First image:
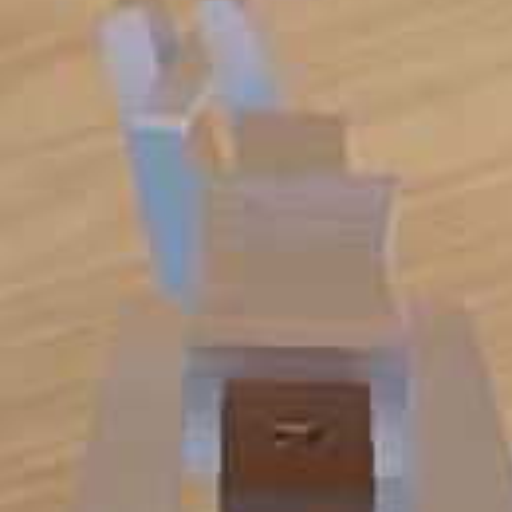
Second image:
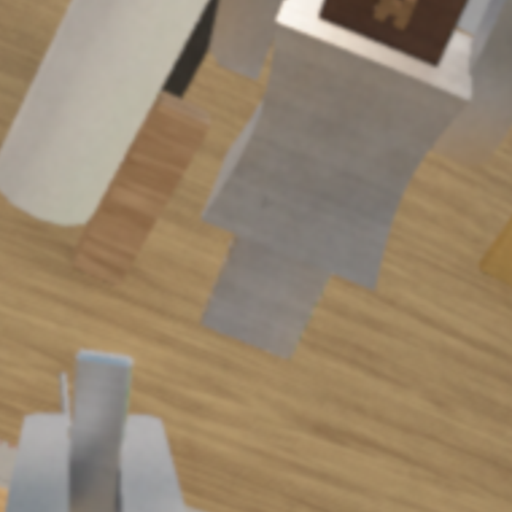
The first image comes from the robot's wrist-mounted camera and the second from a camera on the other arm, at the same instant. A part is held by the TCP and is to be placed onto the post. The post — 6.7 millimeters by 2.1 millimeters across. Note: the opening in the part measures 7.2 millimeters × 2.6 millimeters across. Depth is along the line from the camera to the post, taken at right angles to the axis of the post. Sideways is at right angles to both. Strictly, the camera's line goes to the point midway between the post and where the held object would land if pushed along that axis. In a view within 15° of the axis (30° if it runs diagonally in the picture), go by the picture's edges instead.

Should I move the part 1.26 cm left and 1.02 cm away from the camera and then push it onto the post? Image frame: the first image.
Not yet. Tilt the part's rear end 17 degrees left and 3 degrees toward the camera, pivoting on its leading end. Roll it 5 degrees counterclockwise, as seen from its rear end. Then make that move, and slide it straight on.
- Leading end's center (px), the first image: (289, 136)
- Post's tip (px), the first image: (154, 126)
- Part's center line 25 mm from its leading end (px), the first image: (292, 299)
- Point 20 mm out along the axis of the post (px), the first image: (95, 210)
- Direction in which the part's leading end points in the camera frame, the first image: [0.01, -0.61, 0.79]
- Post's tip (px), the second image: (104, 354)
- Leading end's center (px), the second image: (249, 327)
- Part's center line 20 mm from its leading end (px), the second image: (311, 188)
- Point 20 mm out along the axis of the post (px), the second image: (117, 193)
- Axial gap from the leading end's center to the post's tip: 0.49 cm
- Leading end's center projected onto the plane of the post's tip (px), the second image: (243, 364)
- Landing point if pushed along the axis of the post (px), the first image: (300, 116)
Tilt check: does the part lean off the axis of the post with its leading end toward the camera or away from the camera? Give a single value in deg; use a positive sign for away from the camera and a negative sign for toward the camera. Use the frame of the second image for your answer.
12
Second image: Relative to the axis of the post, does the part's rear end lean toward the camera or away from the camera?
Toward
